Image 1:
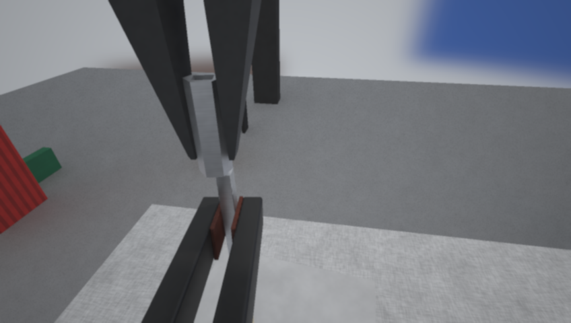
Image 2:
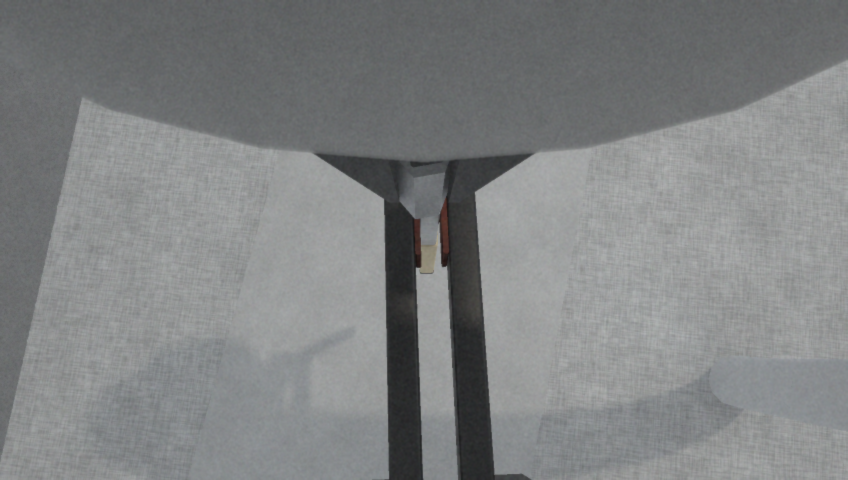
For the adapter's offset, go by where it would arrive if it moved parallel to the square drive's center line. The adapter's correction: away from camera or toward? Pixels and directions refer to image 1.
Away from the camera.
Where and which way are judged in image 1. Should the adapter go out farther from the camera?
Yes
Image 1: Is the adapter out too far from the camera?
No
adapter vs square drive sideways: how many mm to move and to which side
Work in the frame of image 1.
3 mm, right
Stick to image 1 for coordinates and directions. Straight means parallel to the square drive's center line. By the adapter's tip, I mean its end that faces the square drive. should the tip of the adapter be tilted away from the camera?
yes
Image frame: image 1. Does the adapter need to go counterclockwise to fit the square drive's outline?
No
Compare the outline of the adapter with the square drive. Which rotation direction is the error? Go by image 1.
Counterclockwise
